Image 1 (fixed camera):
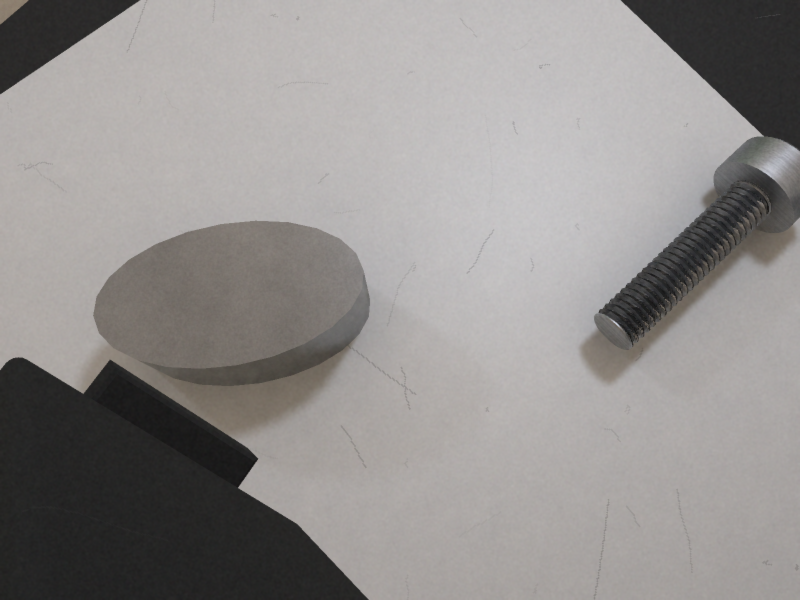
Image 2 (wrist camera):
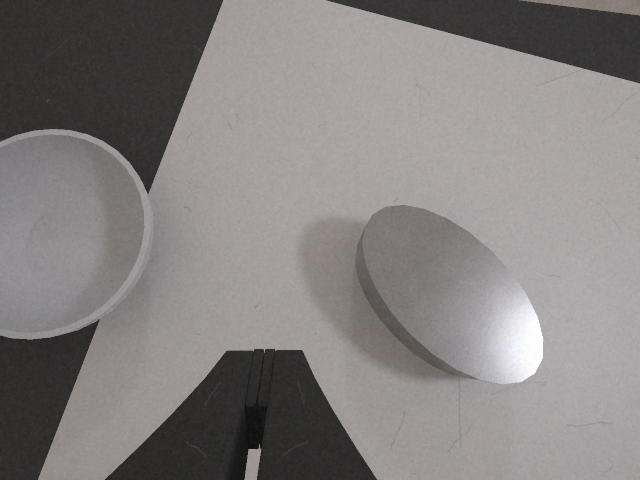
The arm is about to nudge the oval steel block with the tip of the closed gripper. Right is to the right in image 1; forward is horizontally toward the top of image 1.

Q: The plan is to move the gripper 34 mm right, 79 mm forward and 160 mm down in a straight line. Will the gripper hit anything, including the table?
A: Yes.
